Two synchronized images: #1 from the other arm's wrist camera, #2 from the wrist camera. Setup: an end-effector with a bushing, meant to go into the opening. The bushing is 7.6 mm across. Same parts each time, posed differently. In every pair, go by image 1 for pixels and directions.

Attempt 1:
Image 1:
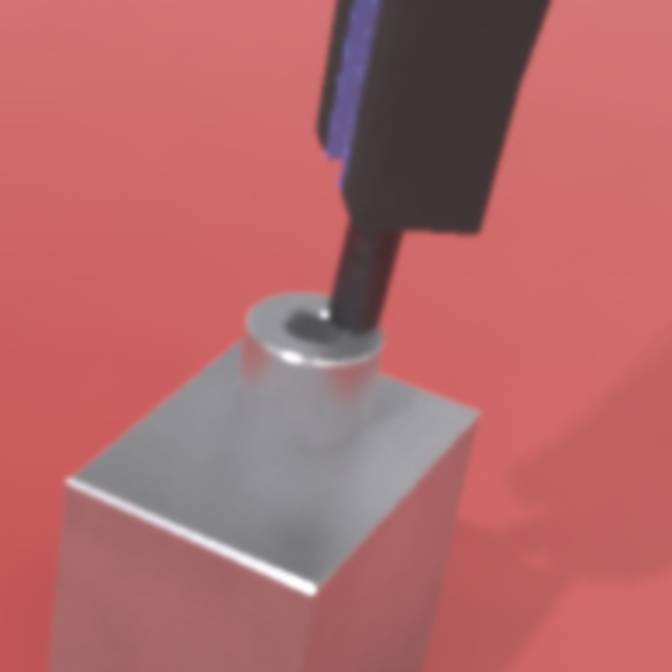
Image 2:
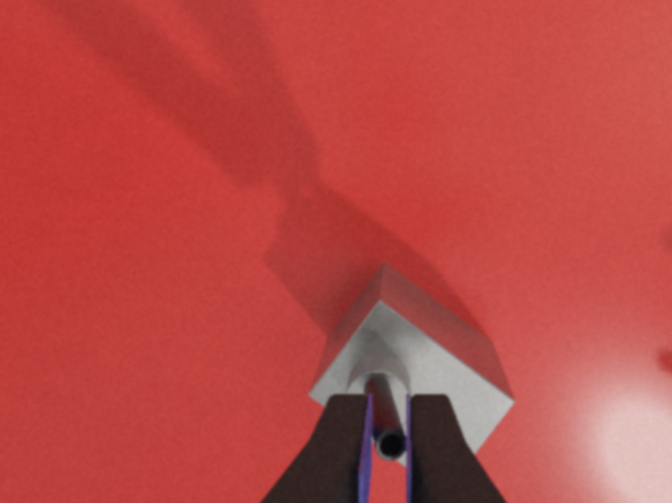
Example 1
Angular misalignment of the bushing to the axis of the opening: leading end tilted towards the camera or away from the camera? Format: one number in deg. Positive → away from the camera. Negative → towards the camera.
8
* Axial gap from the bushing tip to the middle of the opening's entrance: 2 mm

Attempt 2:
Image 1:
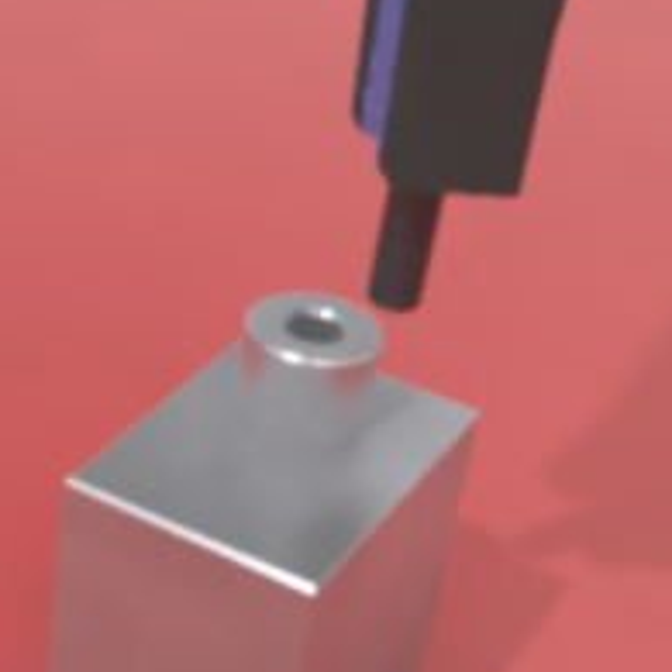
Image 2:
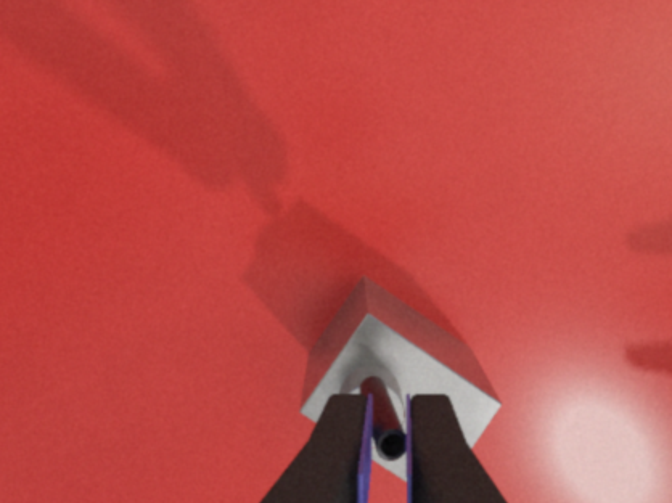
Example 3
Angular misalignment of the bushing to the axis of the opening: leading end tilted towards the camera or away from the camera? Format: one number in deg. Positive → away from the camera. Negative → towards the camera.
6
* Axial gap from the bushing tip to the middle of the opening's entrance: 5 mm

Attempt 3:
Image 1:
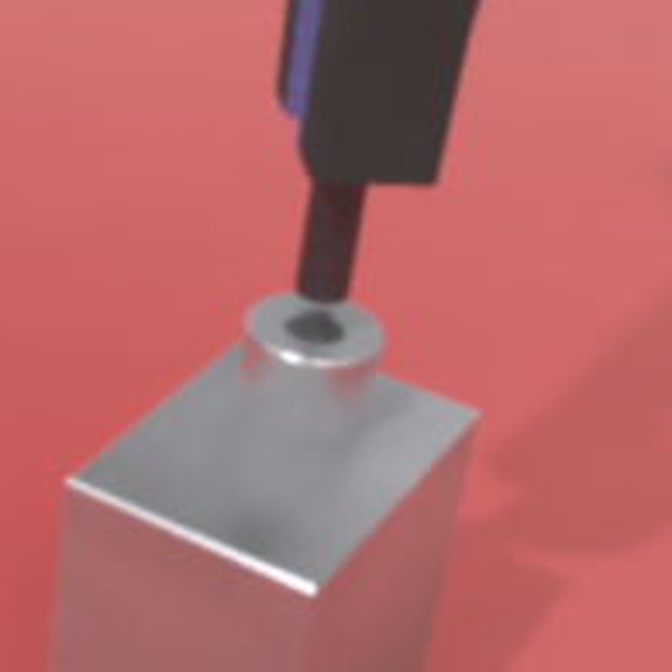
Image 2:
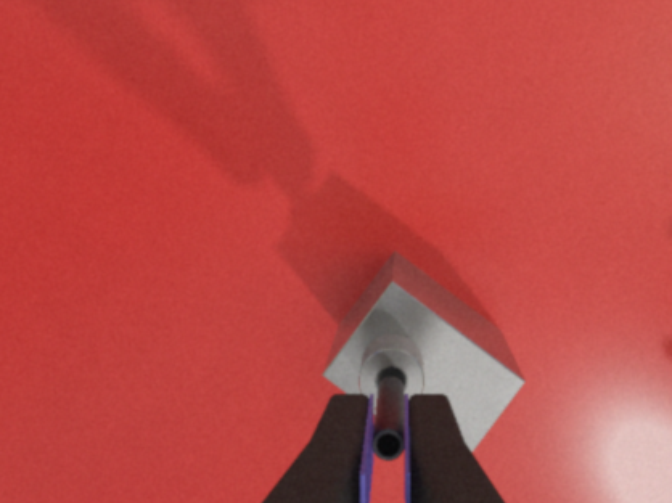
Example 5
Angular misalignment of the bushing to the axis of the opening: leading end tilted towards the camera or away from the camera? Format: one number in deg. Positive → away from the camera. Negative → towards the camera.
0
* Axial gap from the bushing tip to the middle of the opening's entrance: 6 mm

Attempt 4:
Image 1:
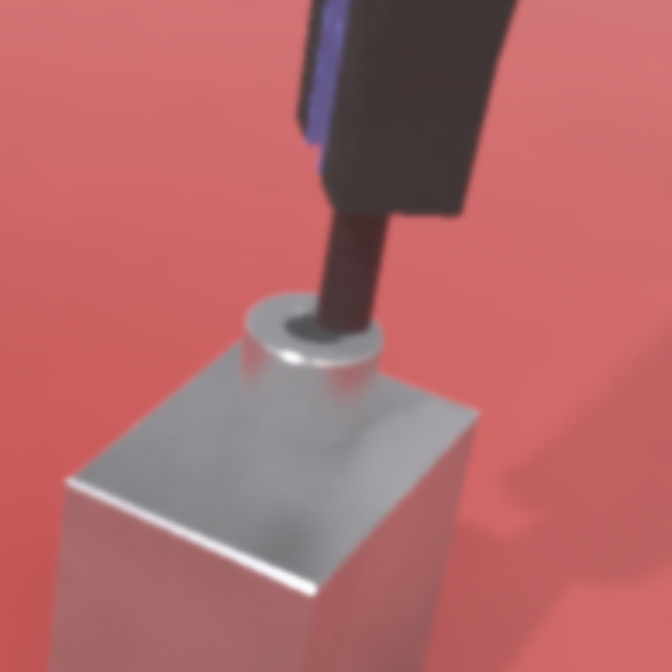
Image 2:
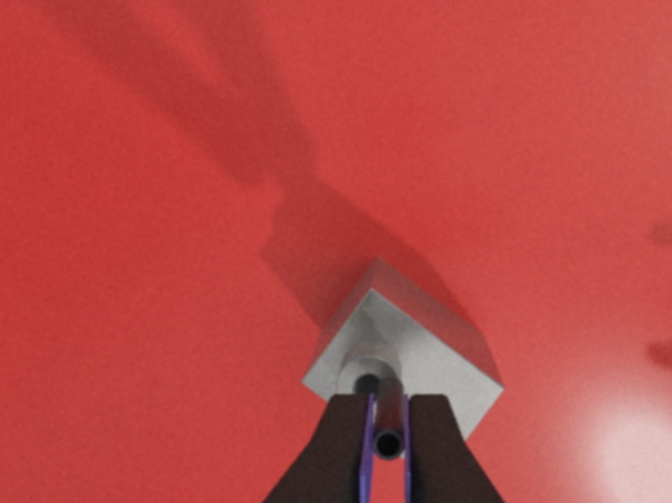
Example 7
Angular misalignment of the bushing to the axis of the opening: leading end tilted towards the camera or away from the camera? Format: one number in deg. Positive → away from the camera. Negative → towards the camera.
0
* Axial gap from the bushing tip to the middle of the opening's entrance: 5 mm

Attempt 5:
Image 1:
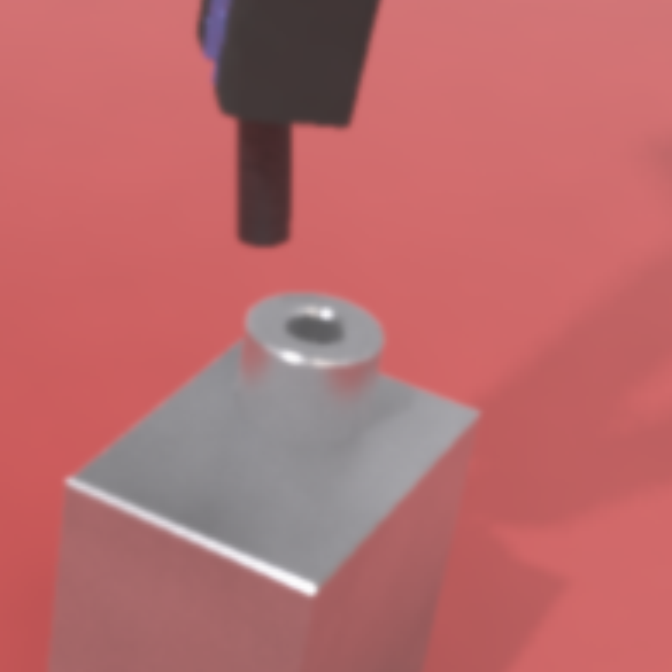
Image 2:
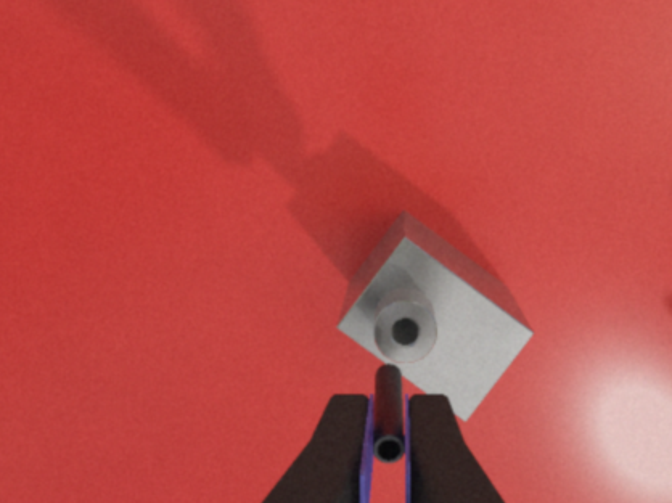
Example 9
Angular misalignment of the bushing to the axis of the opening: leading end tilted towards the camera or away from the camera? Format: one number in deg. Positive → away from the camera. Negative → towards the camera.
3
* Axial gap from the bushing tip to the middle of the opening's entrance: 11 mm

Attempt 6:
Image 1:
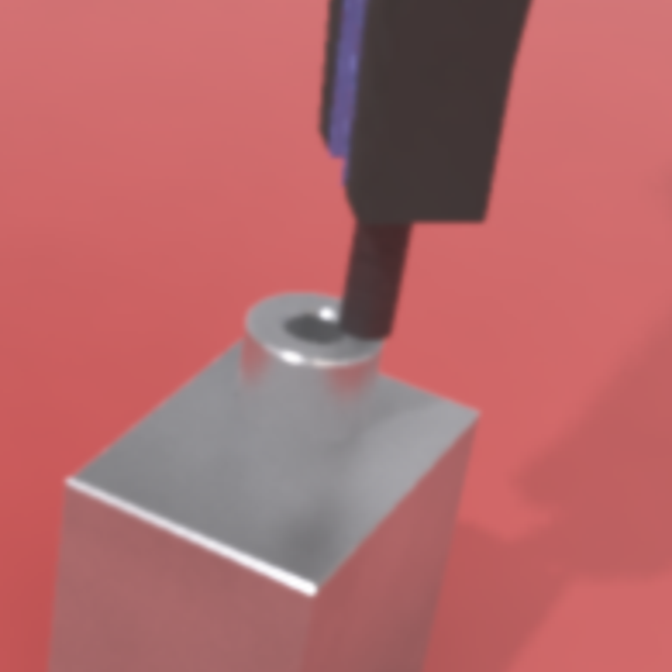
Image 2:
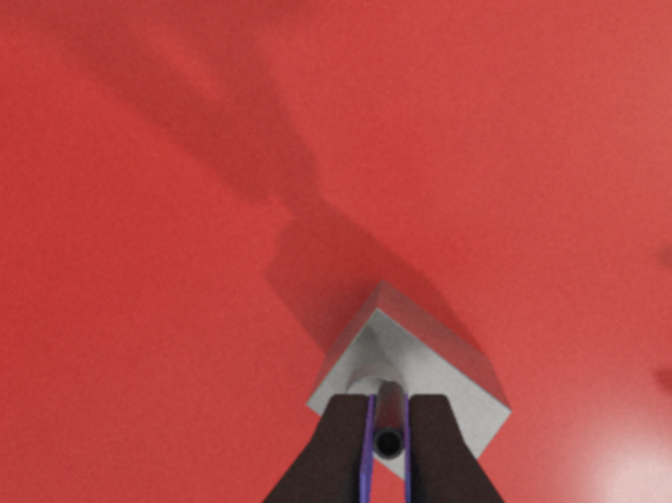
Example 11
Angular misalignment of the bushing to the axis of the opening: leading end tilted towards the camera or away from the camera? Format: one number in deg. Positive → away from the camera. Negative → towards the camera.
0
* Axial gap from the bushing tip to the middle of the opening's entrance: 3 mm
